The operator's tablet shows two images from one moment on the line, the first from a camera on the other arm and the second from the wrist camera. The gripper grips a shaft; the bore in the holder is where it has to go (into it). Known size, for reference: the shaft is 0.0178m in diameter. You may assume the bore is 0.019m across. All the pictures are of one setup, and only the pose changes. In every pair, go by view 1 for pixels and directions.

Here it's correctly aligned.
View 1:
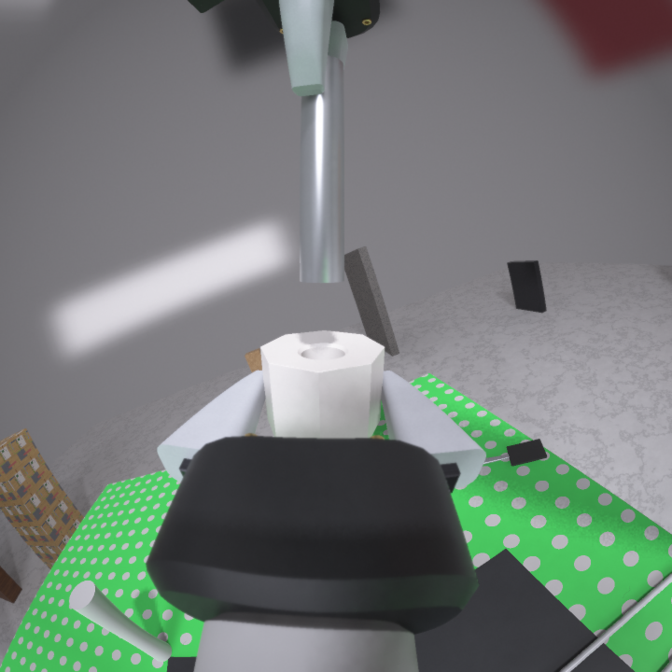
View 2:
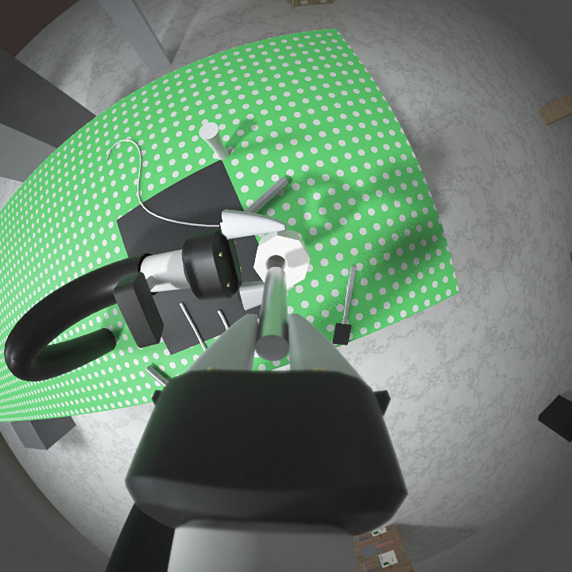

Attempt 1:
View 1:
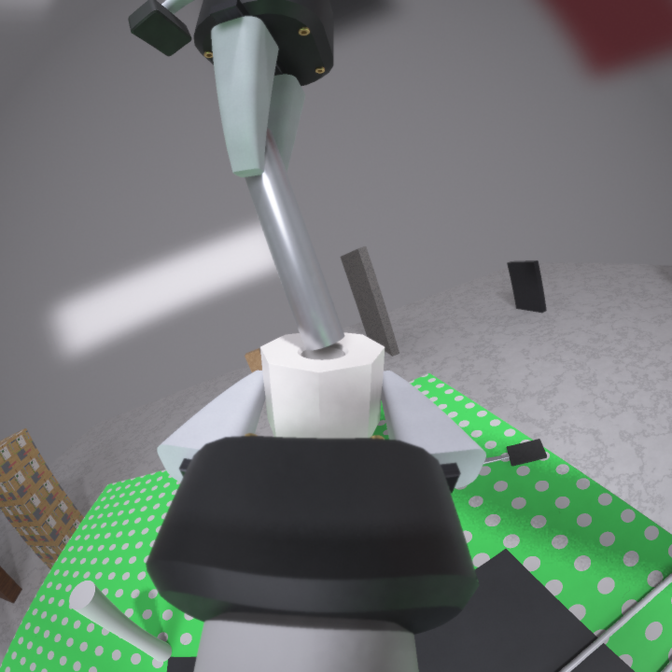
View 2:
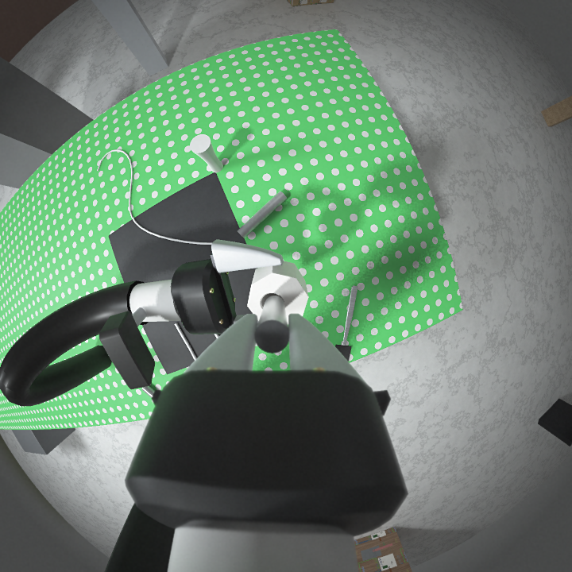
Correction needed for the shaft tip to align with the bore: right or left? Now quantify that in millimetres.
1.0 mm left

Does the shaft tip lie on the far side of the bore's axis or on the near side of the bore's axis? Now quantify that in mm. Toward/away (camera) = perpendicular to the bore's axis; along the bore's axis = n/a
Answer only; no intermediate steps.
2.2 mm to the far side

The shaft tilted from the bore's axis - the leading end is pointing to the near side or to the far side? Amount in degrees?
5.1 deg to the near side
